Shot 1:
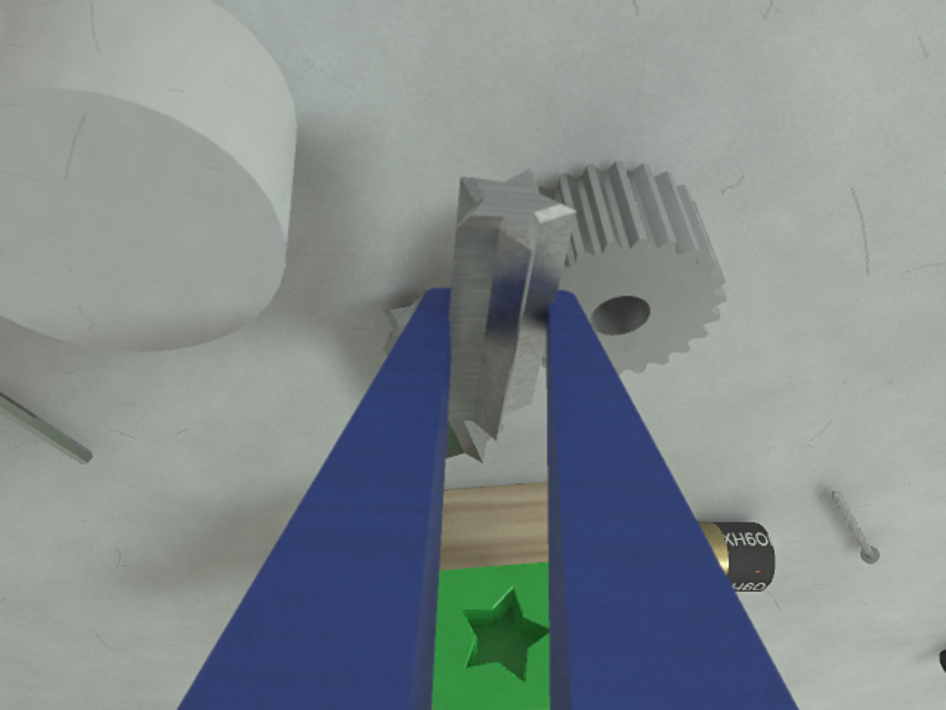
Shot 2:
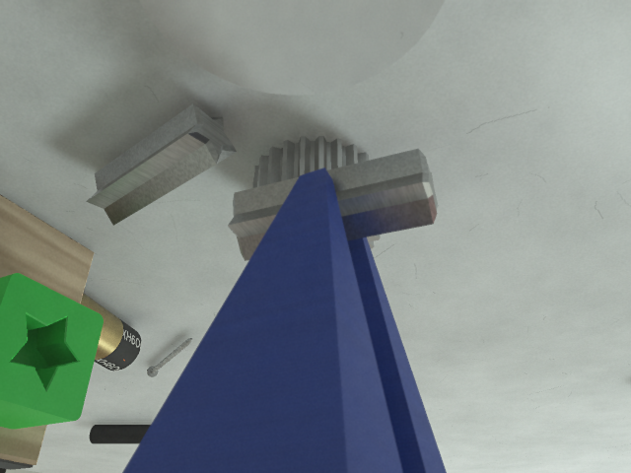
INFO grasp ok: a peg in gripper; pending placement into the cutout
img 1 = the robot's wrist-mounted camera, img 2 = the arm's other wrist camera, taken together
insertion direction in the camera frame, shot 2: [-0.90, 0.24, 0.37]
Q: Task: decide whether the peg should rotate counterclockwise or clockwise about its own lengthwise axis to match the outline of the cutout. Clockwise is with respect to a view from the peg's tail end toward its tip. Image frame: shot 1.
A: counterclockwise
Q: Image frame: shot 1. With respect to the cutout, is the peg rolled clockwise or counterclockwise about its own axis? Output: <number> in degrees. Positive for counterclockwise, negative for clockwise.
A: -7.0
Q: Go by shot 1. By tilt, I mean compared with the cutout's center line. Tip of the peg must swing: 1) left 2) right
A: 2
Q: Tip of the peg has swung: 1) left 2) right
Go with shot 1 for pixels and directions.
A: 1
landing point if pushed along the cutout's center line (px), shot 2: (57, 279)
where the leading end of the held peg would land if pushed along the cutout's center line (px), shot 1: (481, 552)
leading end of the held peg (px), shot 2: (240, 228)
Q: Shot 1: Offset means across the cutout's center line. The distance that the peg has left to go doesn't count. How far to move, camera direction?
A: 18 mm toward the camera.
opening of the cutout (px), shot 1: (503, 633)
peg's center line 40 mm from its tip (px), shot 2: (407, 191)
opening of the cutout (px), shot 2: (47, 348)
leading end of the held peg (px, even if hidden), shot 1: (481, 403)
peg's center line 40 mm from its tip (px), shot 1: (507, 231)
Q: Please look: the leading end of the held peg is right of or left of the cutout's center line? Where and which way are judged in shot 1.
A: left
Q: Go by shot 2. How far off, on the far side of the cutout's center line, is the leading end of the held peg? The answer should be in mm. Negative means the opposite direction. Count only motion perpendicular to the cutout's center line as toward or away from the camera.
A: 8
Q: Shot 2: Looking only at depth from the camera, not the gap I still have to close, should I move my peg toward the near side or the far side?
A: Toward the near side.
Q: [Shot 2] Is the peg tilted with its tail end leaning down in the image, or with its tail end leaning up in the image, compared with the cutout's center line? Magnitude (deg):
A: down, 2.7°
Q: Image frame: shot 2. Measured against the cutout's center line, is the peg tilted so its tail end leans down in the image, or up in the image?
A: down
